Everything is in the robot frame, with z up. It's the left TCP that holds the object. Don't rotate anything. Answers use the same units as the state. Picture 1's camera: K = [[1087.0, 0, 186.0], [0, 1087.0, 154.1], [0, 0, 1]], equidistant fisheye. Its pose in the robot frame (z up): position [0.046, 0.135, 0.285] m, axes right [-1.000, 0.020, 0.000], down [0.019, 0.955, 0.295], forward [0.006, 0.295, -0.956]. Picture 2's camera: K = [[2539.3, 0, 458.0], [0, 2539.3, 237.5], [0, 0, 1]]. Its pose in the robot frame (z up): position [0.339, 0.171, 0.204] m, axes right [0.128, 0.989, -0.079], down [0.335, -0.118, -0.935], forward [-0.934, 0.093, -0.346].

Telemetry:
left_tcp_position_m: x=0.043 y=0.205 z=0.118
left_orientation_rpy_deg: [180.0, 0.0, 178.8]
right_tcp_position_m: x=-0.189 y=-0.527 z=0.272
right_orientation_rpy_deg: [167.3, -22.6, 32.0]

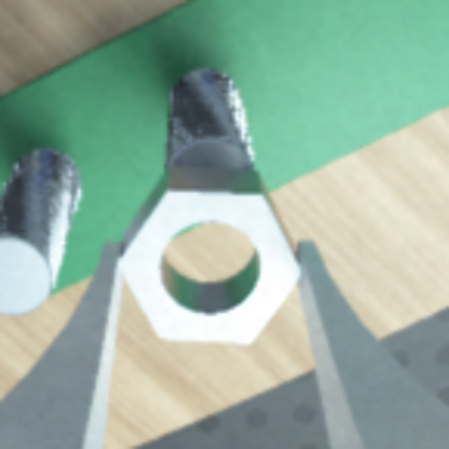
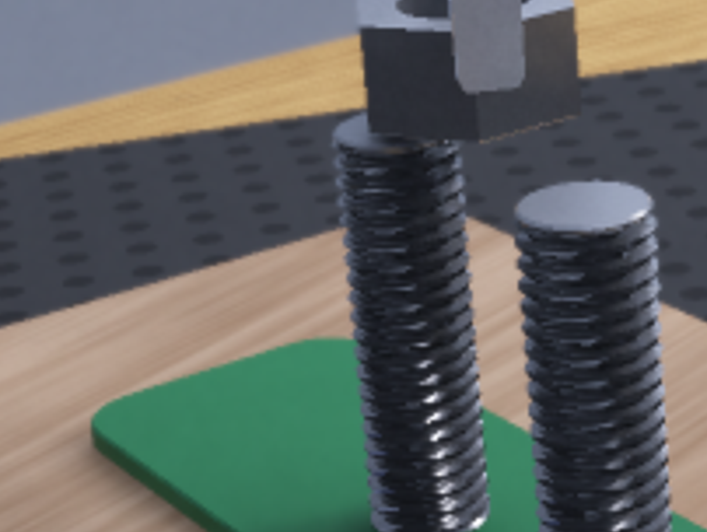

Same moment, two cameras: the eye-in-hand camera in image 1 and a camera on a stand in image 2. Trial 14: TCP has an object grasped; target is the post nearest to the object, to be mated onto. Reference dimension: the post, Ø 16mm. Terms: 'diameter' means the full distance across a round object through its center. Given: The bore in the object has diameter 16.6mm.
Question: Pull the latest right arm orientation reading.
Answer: [167.3, -22.6, 32.0]

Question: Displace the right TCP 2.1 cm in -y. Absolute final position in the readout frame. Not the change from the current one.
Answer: x=-0.189 y=-0.548 z=0.272

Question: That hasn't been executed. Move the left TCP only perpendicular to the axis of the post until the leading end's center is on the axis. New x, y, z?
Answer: x=0.043 y=0.195 z=0.118
